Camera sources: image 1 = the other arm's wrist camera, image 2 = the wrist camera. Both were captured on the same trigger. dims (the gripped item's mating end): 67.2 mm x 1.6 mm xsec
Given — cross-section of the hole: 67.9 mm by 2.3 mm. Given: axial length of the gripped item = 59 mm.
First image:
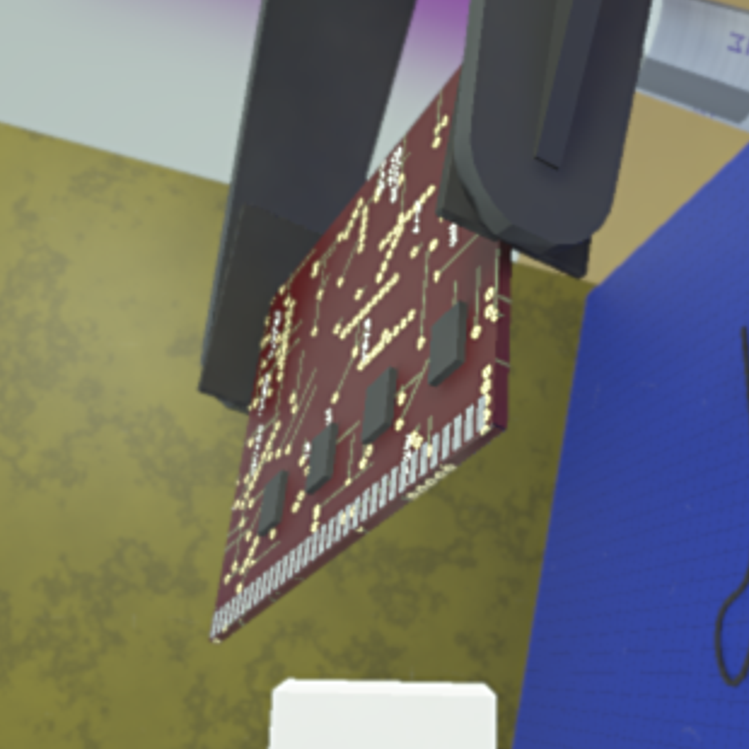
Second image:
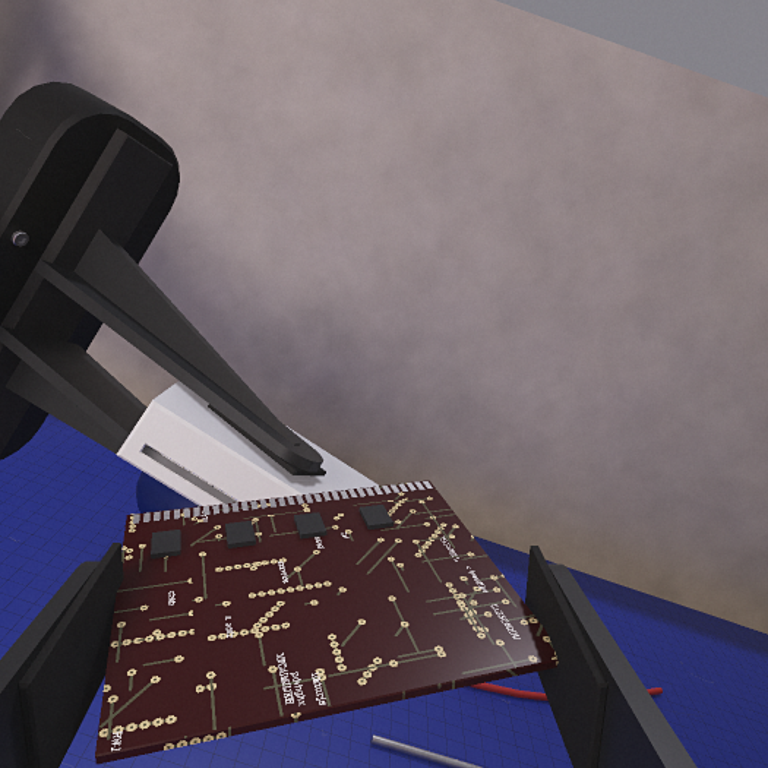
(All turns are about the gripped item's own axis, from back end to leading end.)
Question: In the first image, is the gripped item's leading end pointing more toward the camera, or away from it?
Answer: Toward

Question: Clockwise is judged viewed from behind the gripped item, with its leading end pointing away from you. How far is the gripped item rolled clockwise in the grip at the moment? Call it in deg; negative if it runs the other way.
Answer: 0

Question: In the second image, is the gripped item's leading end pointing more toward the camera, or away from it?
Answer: Away

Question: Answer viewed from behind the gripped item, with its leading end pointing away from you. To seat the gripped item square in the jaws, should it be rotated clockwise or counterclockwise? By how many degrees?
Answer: 0°
